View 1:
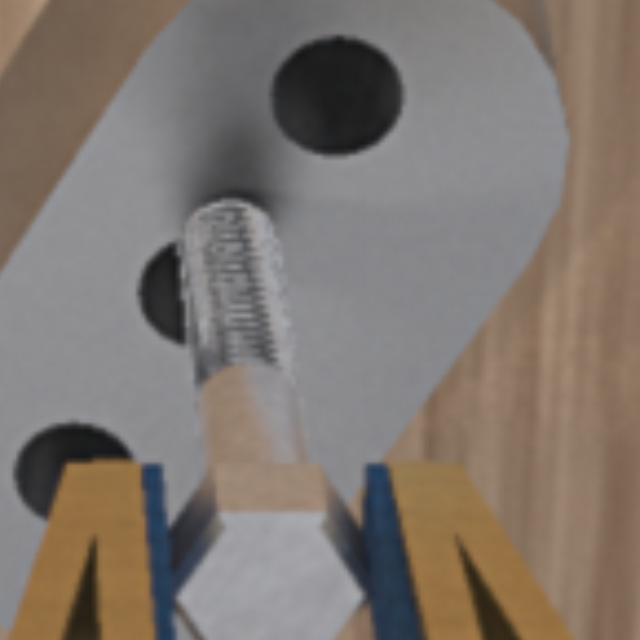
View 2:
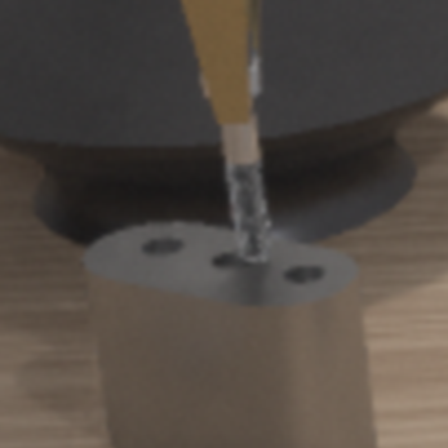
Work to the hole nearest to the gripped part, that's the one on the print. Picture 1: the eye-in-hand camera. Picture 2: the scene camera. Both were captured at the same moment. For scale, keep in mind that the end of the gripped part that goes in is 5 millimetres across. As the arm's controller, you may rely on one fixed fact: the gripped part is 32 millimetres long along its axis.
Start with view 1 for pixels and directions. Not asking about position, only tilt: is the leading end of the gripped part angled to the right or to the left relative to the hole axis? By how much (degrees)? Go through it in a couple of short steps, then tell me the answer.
Leading end at (228, 243)
30 mm back along its center line: (267, 573)
If it were straight, that would be at (224, 573)
The difference has a component of 43.6 px to the right
At about 23.73 px/mm, that's 43.6 / 23.73 = 1.8 mm
Its rear end leans asin(1.8 / 30) = 3° that way, so its leading end points to the left
Final answer: Left, 3°

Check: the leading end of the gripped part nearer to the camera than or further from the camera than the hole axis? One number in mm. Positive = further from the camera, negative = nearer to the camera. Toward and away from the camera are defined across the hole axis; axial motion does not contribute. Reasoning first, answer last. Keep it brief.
View 1: leading end at (228, 243), hole at (201, 292)
View 2: leading end at (255, 255), hole at (233, 260)
Let g be the gap along the axis, d the offset away from view 1's camera, and s the offset to the right in view 1
s ≈ 1.3 mm
In view 1 it looks -2.5 mm out along the axis: 0.48 g + 0.88 d - 0.01 s = -2.5
In view 2 it looks 0.5 mm out along the axis: 0.92 g + 0.06 d - 0.39 s = 0.5
Solving: g = 1.3 mm, d = -3.5 mm
Final answer: -3.5
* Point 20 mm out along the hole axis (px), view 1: (196, 502)
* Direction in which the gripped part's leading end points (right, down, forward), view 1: [0.00, -0.52, 0.86]
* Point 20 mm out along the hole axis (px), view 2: (217, 137)
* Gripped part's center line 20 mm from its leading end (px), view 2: (239, 134)
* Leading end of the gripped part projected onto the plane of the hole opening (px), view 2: (256, 262)
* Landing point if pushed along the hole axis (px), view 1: (228, 231)
